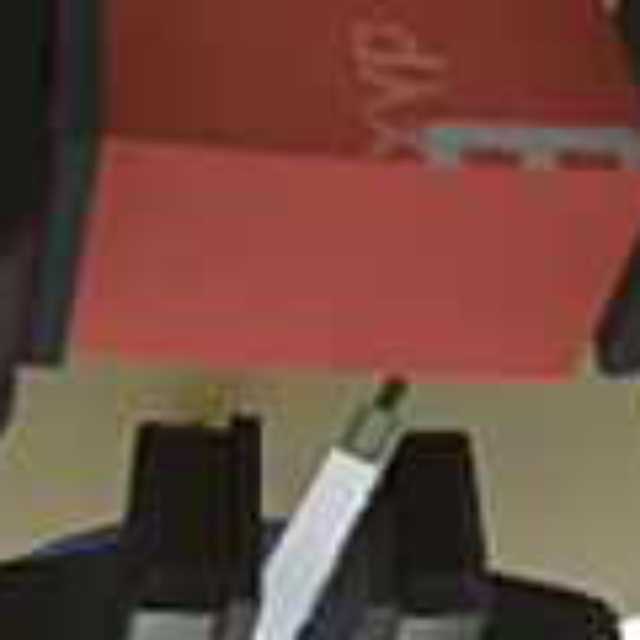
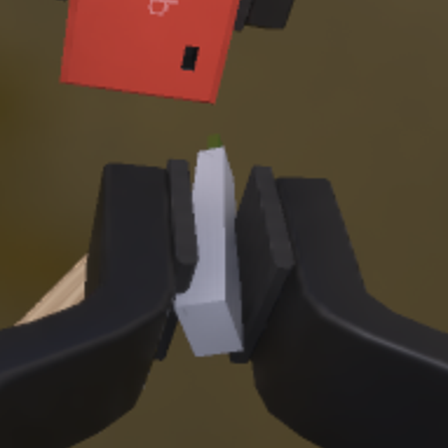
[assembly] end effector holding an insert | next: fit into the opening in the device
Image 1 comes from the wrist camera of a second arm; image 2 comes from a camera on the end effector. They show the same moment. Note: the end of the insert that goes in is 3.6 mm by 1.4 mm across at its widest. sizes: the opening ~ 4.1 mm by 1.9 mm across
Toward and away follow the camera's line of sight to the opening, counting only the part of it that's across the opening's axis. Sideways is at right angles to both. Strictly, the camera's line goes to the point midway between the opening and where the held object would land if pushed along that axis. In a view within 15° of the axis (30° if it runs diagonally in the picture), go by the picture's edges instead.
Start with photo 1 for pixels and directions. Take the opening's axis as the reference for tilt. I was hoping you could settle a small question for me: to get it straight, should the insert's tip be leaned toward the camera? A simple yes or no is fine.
Yes

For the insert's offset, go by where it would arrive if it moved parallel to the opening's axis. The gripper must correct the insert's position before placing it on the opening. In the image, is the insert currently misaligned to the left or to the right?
To the right

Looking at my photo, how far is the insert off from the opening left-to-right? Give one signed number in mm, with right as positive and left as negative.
+2.6 mm

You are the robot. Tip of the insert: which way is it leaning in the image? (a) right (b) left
a

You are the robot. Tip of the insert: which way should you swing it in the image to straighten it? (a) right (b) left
b

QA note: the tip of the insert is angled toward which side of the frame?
Right

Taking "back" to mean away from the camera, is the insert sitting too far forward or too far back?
too far back

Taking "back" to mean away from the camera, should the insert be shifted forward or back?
forward

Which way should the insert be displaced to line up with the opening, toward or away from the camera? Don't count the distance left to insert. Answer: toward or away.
toward
